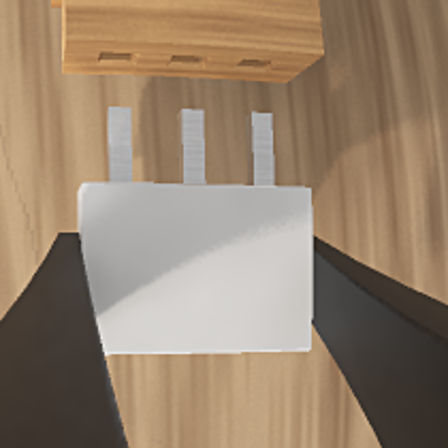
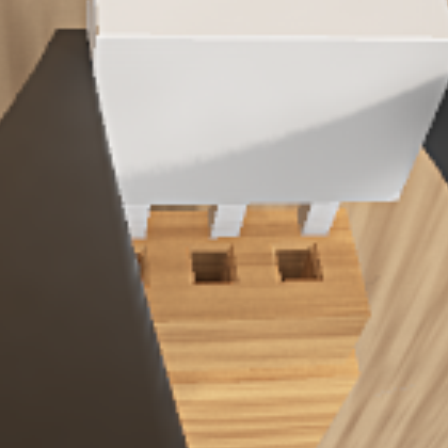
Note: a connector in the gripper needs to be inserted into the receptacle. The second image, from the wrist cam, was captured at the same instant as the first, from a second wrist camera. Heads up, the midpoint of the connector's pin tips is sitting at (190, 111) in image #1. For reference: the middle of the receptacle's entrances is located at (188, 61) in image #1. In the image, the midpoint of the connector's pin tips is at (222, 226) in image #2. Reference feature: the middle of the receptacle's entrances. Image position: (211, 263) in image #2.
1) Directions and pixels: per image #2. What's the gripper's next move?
It's lined up and straight, so guide it straight in.
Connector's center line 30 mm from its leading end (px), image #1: (192, 293)
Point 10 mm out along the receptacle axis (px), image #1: (190, 119)
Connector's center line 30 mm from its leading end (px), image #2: (263, 58)
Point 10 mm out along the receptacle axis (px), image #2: (223, 220)
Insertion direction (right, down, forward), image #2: [0.00, 0.69, 0.72]
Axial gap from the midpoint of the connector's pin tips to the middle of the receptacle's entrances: 8.8 mm
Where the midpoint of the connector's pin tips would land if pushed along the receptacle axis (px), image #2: (212, 264)
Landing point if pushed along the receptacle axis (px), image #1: (188, 61)
